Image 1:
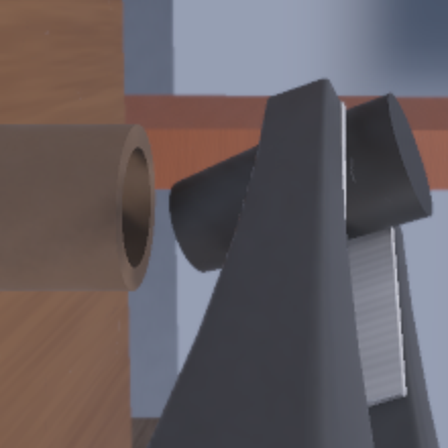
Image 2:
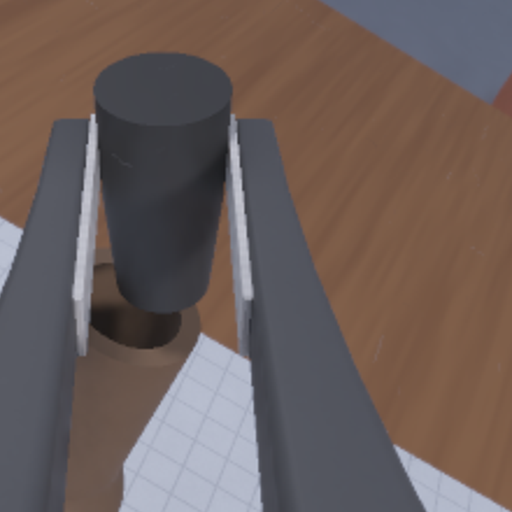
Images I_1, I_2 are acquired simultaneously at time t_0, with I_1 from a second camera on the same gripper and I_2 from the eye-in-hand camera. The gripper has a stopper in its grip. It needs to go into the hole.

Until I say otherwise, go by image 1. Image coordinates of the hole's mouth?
(137, 207)
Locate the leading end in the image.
(192, 226)
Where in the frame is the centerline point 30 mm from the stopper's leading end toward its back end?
(399, 158)
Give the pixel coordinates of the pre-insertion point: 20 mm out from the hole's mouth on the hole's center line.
(284, 207)
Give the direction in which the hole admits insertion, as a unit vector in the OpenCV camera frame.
[-1.00, -0.01, -0.03]
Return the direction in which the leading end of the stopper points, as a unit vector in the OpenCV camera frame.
[-0.93, 0.32, 0.16]
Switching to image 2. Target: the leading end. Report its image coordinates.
(162, 280)
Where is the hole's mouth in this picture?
(129, 304)
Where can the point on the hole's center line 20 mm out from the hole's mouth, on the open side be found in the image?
(182, 204)
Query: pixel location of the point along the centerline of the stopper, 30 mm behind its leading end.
(162, 98)
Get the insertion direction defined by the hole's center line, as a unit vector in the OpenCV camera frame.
[-0.37, 0.74, 0.56]
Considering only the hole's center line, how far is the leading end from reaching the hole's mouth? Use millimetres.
7.5 mm
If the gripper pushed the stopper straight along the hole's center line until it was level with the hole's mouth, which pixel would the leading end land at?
(143, 315)
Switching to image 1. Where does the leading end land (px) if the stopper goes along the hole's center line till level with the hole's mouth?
(137, 226)
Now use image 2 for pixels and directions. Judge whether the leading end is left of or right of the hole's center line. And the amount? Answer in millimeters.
Right, 2.6 mm
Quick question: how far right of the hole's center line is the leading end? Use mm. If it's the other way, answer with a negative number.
2.6
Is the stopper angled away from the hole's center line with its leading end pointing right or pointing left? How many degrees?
Right, 21.0 deg
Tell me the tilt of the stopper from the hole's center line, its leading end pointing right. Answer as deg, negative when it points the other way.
21.0
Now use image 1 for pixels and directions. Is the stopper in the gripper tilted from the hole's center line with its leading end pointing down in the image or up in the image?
Down
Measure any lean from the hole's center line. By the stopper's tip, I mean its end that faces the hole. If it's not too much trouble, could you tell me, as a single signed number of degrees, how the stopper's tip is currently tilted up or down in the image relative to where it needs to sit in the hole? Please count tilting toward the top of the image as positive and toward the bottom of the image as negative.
-17.5°
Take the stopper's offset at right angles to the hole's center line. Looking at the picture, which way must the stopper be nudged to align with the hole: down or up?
Up
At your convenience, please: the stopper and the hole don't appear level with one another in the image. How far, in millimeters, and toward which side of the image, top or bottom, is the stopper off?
Toward the bottom, 2.6 mm
